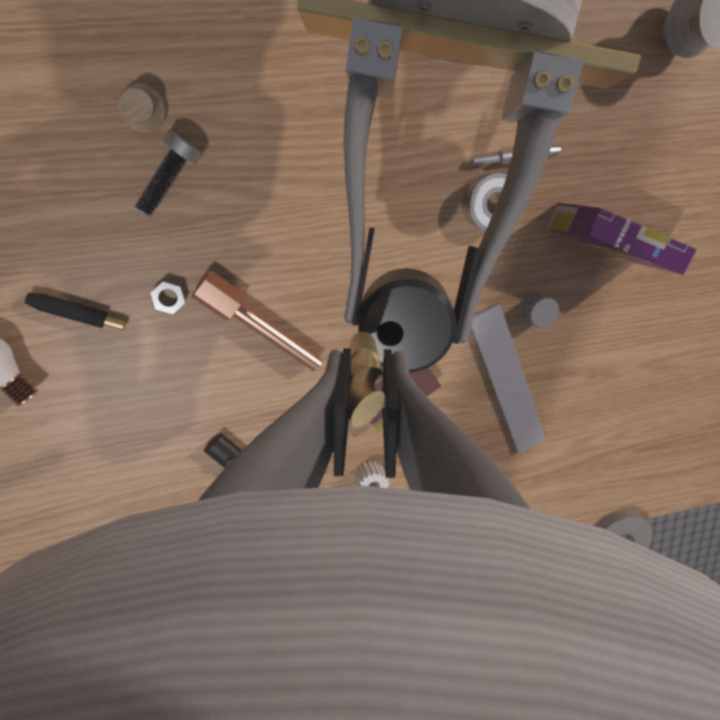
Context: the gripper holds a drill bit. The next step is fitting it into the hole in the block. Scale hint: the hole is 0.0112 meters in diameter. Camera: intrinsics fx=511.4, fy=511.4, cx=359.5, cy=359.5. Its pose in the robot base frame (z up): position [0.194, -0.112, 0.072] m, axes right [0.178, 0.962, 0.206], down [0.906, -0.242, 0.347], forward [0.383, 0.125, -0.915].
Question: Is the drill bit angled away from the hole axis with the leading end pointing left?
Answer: yes

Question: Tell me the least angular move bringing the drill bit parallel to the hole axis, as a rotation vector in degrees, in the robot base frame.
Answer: [5, 9, 3]

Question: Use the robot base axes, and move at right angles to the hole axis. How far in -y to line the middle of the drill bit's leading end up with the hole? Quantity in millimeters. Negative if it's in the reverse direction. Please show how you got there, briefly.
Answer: Move right ≈ 10.6 mm, along [0.23, 0.94, 0.26]
Move away from the camera ≈ -1.6 mm, along [0.97, -0.23, -0.02]
y: 10.6 × 0.94 + -1.6 × -0.23 = 10.3 mm
Answer: -10.3

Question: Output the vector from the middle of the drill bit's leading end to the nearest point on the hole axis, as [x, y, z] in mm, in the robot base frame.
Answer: [0.9, 10.3, 2.7]

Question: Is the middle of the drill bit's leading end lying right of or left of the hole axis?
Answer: left

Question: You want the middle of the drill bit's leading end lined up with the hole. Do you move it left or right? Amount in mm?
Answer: right, 10.6 mm

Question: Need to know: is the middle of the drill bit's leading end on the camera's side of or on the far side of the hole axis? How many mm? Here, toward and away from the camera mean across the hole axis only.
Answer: far side, 1.6 mm

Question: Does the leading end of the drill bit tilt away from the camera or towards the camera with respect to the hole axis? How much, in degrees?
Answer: away, 10 degrees

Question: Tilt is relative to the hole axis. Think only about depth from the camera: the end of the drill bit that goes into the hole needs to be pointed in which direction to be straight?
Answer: Toward the camera

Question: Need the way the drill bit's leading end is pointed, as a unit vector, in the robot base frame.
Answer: [0.20, 0.16, -0.97]

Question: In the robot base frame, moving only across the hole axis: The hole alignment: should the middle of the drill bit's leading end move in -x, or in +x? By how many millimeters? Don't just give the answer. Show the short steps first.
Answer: Move right ≈ 10.6 mm, along [0.23, 0.94, 0.26]
Move away from the camera ≈ -1.6 mm, along [0.97, -0.23, -0.02]
x: 10.6 × 0.23 + -1.6 × 0.97 = 0.9 mm
Answer: +x, 0.9 mm

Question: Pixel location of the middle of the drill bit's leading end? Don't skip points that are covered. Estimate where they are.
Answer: [362, 344]

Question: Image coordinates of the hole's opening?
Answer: [390, 333]

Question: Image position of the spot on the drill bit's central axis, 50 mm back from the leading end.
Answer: [365, 373]

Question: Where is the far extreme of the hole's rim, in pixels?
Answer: [389, 346]

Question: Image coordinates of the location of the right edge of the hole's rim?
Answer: [403, 334]

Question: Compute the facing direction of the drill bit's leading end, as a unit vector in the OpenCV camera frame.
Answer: [-0.01, -0.20, 0.98]

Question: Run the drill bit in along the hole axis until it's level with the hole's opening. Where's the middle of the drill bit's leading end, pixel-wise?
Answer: [364, 335]

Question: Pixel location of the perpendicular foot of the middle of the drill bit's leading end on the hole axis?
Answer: [390, 342]

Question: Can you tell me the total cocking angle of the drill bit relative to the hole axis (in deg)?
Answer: 11 degrees

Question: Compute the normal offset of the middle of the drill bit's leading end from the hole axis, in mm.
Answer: 10.7 mm
